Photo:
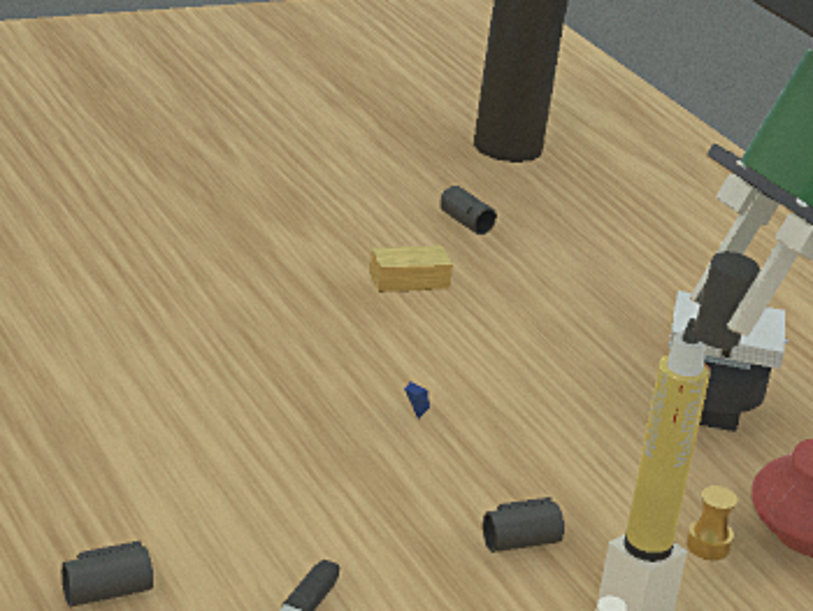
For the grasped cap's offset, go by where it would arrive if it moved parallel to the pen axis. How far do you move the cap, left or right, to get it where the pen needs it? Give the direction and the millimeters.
9.9 mm left
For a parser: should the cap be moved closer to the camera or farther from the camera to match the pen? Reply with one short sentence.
It should be moved farther from the camera.
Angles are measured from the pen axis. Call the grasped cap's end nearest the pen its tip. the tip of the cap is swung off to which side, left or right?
left
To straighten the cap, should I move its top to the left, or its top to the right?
Top to the left
